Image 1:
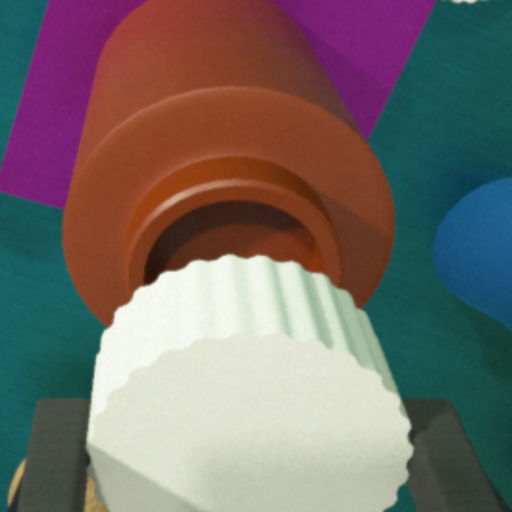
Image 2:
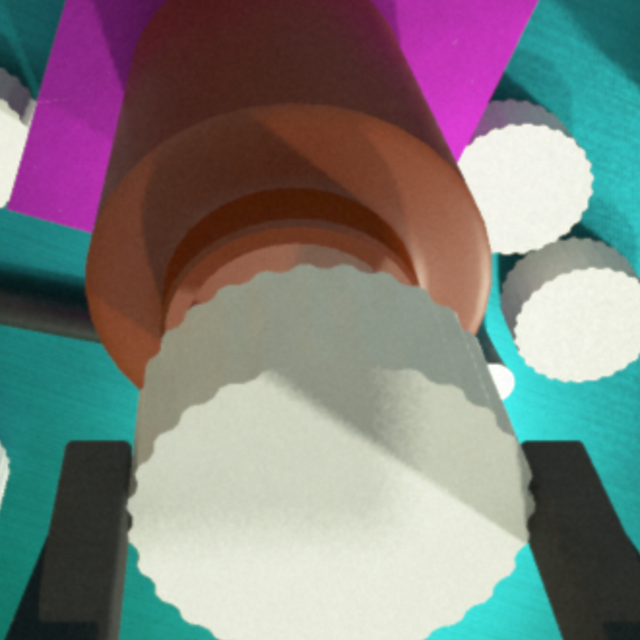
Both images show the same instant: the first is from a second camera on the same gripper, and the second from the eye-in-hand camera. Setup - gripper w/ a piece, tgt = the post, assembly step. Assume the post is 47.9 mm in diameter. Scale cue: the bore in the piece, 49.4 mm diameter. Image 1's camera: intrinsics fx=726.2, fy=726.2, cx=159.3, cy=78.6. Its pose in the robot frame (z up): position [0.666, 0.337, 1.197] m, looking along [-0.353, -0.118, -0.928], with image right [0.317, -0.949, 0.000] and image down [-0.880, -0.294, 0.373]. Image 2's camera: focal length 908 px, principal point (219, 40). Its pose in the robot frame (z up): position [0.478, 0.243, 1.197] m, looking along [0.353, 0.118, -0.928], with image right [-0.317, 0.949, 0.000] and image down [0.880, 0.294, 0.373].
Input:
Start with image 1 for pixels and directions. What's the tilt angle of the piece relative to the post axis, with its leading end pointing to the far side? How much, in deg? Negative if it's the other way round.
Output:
0
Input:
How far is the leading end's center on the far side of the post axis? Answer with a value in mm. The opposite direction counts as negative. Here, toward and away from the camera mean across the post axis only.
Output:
5
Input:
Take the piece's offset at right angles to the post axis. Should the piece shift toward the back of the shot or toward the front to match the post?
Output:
Toward the front
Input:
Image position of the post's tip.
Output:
(234, 278)
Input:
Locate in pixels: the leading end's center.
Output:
(237, 373)
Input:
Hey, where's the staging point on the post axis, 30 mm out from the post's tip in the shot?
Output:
(250, 383)
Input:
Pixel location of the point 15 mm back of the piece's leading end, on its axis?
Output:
(245, 439)
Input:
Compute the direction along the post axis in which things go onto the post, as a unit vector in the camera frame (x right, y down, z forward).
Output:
[0.00, -0.37, 0.93]
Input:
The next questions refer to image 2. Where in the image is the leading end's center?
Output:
(315, 411)
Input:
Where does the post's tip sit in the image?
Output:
(294, 336)
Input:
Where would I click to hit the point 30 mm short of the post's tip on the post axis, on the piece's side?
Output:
(309, 474)
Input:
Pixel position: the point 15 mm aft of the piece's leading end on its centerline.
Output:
(326, 493)
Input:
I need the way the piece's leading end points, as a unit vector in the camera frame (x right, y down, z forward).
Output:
[-0.01, -0.37, 0.93]
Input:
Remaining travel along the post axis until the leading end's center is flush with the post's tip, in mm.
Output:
23 mm
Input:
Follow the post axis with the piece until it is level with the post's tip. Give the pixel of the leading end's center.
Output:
(302, 314)
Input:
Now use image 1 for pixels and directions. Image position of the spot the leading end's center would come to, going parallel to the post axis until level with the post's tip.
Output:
(227, 296)
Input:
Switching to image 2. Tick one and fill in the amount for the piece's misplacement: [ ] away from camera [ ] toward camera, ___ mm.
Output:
Toward camera, 5 mm
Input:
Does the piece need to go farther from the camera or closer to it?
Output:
Farther from the camera, by 5 mm.
